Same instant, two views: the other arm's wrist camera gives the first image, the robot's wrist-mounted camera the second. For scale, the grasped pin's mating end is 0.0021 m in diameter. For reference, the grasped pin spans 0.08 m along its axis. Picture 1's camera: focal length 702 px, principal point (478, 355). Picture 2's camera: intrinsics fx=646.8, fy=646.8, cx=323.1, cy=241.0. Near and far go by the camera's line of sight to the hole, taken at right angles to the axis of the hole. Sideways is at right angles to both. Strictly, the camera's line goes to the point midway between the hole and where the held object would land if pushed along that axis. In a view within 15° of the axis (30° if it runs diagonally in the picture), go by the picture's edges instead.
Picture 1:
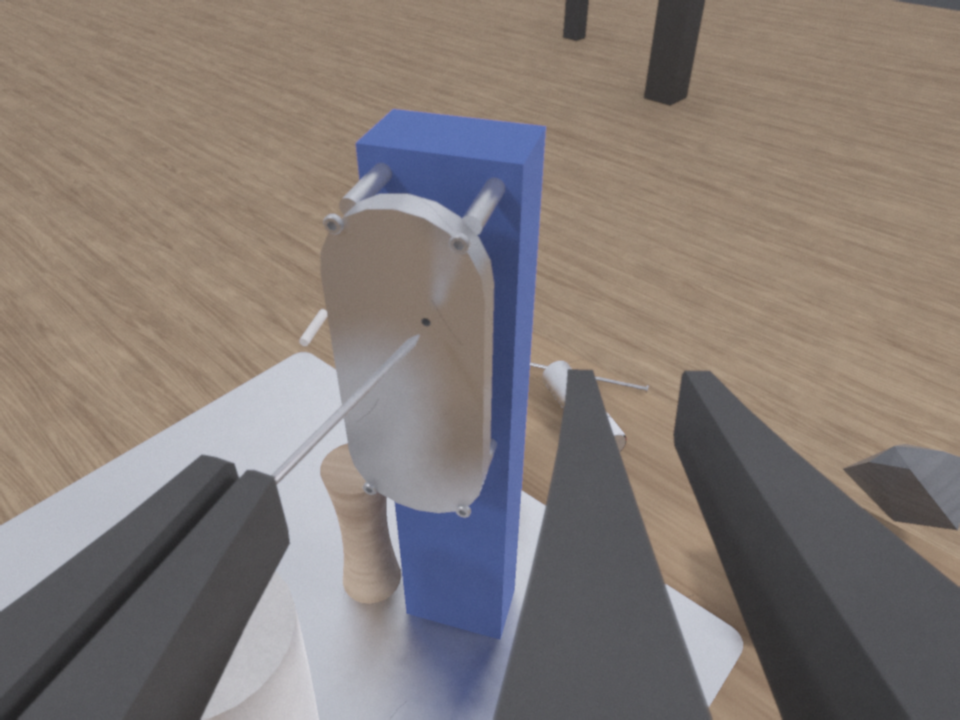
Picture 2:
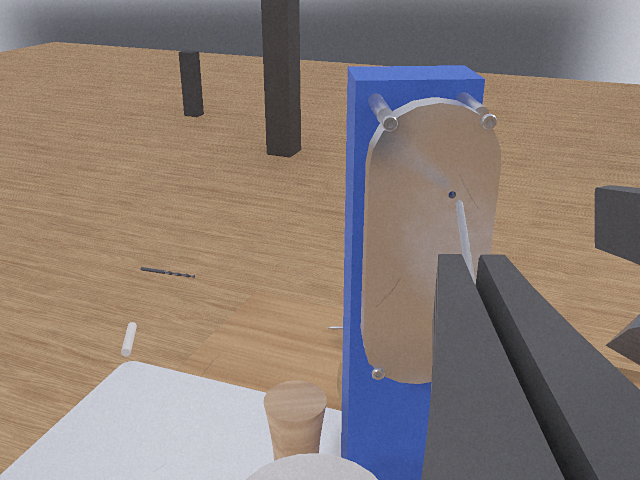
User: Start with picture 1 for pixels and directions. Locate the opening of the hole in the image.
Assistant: (425, 322)
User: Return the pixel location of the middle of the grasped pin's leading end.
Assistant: (419, 334)
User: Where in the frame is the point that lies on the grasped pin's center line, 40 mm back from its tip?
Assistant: (306, 447)
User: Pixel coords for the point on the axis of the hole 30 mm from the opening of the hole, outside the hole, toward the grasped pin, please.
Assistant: (375, 406)
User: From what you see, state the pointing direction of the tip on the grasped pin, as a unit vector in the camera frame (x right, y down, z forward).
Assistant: [0.47, -0.55, 0.68]
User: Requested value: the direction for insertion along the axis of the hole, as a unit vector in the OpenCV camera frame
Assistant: [0.28, -0.60, 0.75]
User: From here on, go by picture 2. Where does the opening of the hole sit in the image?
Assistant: (452, 194)
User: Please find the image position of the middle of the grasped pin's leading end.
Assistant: (458, 200)
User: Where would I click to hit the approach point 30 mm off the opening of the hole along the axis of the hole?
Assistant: (480, 235)
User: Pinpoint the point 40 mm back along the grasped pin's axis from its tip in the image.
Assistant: (467, 260)
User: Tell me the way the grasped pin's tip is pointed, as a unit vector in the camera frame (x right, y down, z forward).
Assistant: [0.13, -0.42, 0.90]
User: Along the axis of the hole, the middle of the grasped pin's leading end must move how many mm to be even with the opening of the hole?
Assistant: 5.8 mm
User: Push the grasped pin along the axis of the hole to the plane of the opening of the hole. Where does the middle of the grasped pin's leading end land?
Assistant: (453, 193)
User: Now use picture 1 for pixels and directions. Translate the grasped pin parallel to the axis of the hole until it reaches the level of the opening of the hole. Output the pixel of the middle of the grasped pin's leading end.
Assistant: (427, 320)
